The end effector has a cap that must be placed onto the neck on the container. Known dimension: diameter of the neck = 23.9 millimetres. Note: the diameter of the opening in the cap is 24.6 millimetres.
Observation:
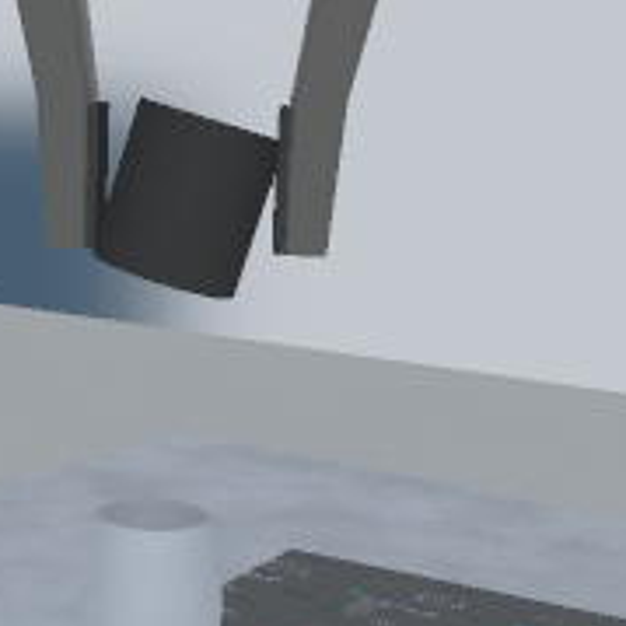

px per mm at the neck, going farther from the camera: 1.4
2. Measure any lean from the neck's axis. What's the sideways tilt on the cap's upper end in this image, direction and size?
Right, 16°
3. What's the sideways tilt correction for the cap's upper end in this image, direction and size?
Left, 16°
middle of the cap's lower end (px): (162, 275)
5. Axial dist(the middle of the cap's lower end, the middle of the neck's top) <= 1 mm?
no
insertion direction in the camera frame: [-0.02, 0.98, 0.20]
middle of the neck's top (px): (153, 513)
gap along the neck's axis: 46.0 mm
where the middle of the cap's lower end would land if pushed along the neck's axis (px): (153, 511)
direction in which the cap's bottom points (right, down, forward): [-0.29, 0.93, 0.22]
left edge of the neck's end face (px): (94, 511)
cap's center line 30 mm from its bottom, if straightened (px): (168, 113)
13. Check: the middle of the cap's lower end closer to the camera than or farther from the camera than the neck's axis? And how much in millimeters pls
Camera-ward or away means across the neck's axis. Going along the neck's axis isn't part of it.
Can't tell exactly from this view: somewhere between 5.0 mm closer and 6.0 mm farther. I'd look again from closer, or from another side.
